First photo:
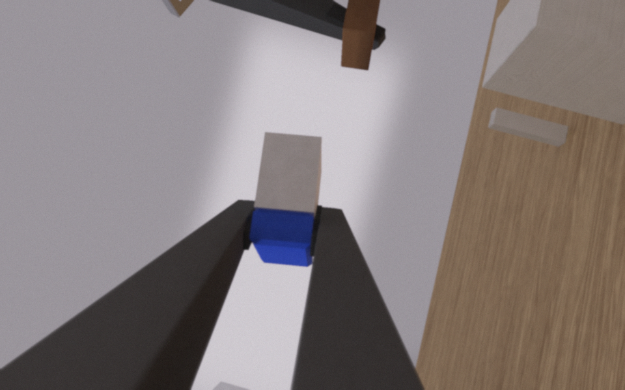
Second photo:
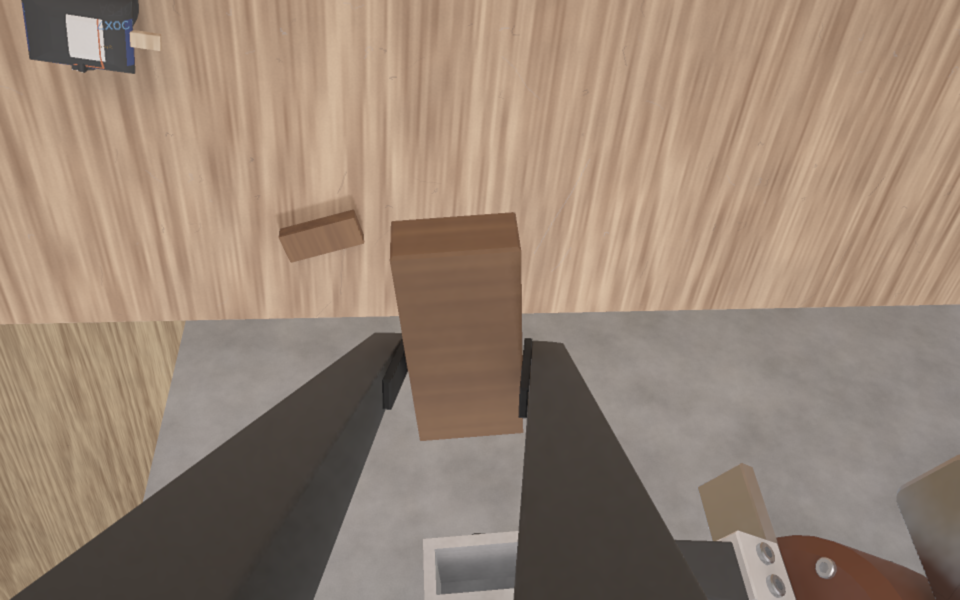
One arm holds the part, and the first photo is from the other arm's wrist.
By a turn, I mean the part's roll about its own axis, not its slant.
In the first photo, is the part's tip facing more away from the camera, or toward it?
toward
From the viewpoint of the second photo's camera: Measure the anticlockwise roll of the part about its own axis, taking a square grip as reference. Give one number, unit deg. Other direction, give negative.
9
